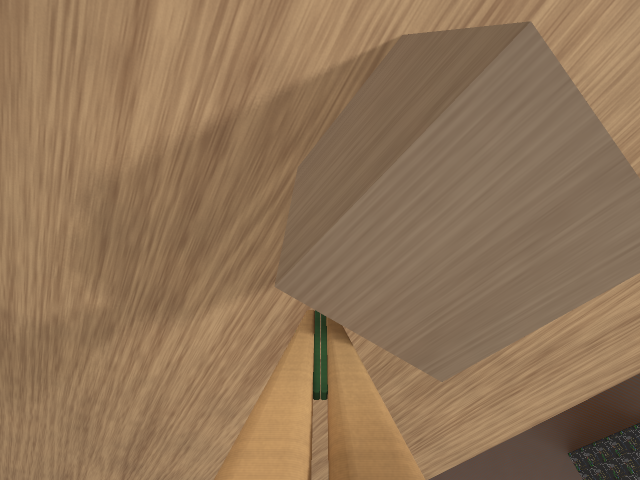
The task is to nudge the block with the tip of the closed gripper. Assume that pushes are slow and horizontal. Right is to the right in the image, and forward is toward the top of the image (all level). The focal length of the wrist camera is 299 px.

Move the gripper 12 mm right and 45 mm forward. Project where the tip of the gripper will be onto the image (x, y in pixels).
(362, 208)

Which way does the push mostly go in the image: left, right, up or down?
up

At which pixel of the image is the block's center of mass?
(420, 192)

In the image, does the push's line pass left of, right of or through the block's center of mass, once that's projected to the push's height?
Left of it

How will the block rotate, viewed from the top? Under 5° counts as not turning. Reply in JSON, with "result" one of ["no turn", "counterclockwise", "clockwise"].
{"result": "clockwise"}
